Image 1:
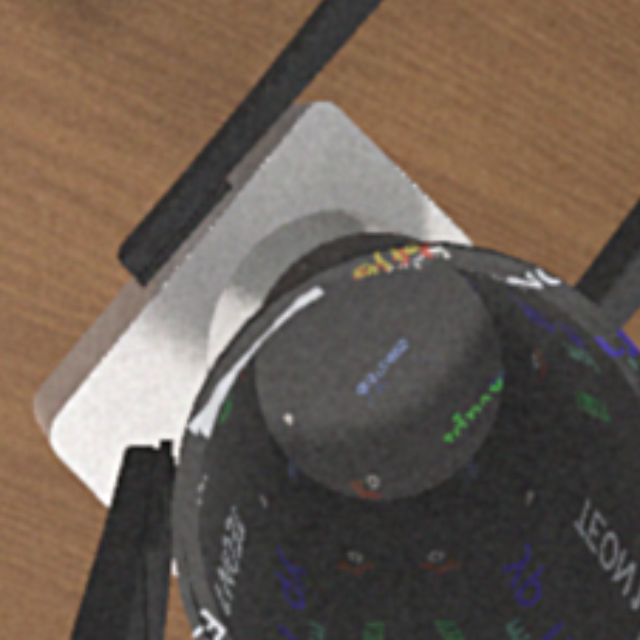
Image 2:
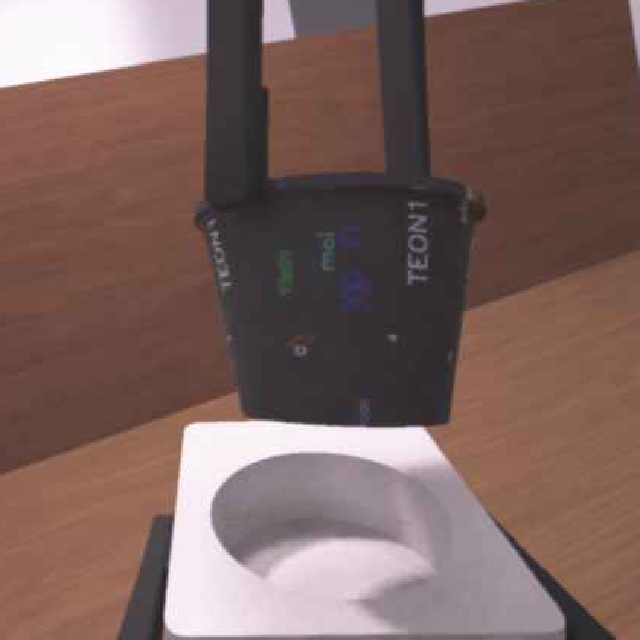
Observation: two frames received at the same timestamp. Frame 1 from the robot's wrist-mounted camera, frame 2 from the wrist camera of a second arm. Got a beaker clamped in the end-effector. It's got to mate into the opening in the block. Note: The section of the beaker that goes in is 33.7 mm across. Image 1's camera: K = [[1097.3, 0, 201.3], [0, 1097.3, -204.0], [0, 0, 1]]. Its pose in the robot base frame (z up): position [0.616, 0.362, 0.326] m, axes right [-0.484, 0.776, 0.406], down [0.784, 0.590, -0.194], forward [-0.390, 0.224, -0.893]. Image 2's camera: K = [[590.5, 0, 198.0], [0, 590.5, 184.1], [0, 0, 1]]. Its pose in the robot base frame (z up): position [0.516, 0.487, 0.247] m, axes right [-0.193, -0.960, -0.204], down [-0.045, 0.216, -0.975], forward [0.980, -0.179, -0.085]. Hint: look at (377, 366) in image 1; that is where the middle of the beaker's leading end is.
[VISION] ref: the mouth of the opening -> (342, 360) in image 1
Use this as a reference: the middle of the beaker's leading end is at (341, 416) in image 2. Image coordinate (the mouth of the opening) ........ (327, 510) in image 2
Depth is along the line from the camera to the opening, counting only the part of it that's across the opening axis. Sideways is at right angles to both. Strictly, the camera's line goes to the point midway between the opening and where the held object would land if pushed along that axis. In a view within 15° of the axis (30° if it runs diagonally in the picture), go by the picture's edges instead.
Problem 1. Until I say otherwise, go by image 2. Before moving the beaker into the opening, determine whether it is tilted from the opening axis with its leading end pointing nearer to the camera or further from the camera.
Nearer

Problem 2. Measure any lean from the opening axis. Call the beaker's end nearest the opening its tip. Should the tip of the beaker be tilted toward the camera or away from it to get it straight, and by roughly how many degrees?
Away from the camera, 20°
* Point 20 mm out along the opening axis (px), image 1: (403, 389)
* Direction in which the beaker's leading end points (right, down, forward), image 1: [0.00, 0.09, 1.00]
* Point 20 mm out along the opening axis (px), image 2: (324, 396)
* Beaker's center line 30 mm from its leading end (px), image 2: (333, 241)
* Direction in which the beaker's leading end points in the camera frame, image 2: [-0.02, 0.96, -0.28]
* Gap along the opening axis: 16.6 mm
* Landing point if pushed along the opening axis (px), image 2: (344, 511)
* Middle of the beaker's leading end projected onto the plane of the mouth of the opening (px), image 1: (329, 344)
